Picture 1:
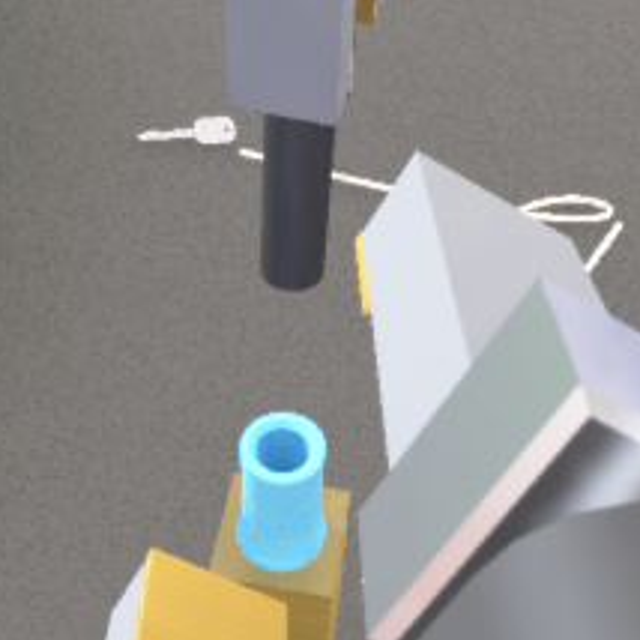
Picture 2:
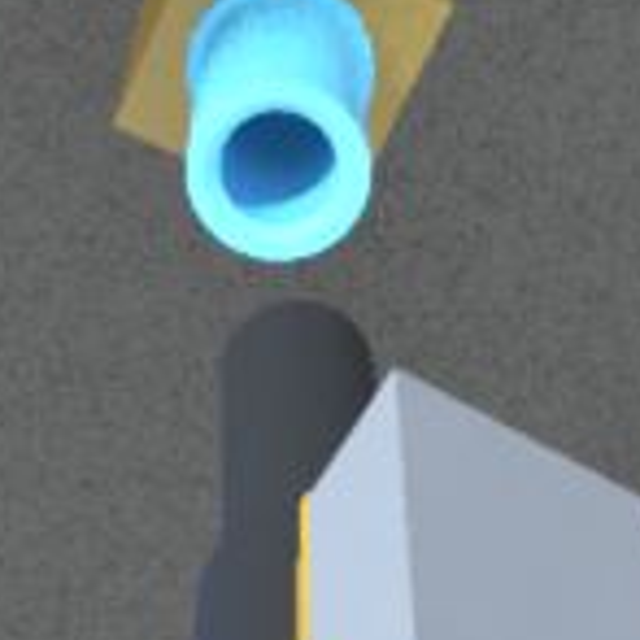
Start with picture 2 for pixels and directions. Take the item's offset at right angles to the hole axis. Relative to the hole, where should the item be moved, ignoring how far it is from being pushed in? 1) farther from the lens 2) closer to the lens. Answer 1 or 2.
1

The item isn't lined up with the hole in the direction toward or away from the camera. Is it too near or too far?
Too near

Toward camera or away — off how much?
3 mm toward the camera.

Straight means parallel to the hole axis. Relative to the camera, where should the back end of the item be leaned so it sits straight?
Away from the camera

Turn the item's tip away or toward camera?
toward

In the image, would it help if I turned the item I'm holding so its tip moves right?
Yes

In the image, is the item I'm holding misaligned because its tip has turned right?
No

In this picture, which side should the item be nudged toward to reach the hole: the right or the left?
It should be nudged toward the left.
